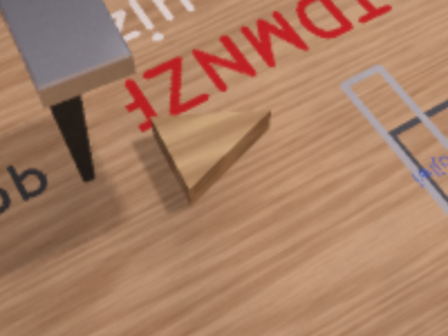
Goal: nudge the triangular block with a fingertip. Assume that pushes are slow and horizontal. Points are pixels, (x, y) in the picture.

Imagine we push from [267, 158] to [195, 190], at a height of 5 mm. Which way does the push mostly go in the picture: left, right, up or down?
left

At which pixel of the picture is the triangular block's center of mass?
[204, 147]

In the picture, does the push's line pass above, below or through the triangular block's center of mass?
Below it

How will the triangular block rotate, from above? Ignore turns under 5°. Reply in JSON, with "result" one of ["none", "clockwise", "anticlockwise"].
{"result": "clockwise"}
